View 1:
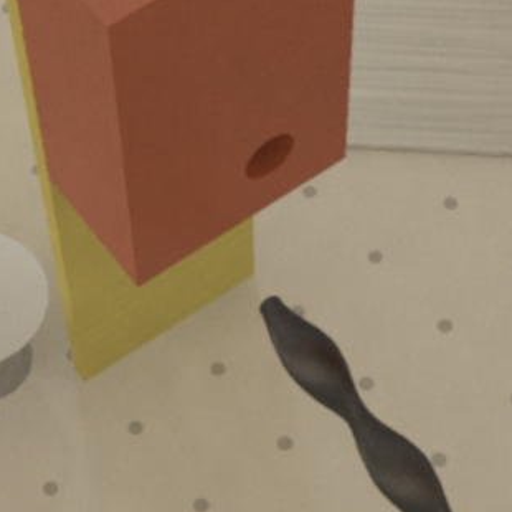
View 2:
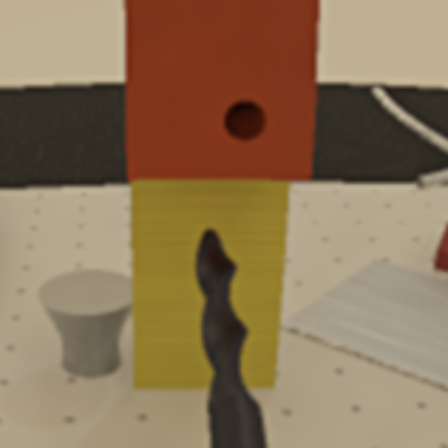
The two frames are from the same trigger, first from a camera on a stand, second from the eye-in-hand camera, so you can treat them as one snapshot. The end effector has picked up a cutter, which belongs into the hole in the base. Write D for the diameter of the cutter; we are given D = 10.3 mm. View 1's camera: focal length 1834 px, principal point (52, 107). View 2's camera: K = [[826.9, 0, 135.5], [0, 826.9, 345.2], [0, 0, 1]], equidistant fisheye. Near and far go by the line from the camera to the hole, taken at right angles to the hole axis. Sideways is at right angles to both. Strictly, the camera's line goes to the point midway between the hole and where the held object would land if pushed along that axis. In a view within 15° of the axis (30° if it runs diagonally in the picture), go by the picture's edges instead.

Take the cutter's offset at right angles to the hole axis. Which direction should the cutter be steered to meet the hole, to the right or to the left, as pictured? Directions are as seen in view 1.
It should be steered to the right.

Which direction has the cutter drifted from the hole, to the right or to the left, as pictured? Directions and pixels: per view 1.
It has drifted to the left.

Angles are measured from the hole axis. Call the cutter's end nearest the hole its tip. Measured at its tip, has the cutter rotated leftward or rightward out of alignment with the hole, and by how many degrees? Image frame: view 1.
Rightward, 2°

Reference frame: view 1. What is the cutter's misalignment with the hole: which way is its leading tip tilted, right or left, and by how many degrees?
Right, 2 degrees

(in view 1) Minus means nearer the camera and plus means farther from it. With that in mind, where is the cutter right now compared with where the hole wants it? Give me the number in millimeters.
+24.4 mm

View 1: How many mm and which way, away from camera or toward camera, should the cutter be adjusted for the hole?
24.4 mm toward the camera.

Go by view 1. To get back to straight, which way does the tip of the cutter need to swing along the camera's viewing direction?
Away from the camera
